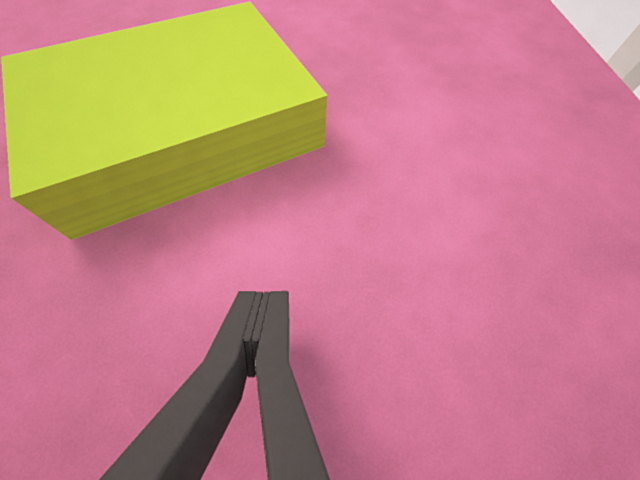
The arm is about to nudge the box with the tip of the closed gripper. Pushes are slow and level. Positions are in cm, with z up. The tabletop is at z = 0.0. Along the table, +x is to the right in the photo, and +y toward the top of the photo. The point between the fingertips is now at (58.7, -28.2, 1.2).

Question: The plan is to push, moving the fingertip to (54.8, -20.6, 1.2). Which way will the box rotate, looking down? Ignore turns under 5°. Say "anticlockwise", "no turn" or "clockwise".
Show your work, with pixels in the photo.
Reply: The push goes from (264, 308) to (190, 139).
In the photo, it goes mostly up.
The center of mass is at (172, 104). Projected to the push's height, it's at (175, 108).
The push's line passes through the center of mass.
Pushing up, through the center of mass, slides it with almost no turn.
Answer: no turn
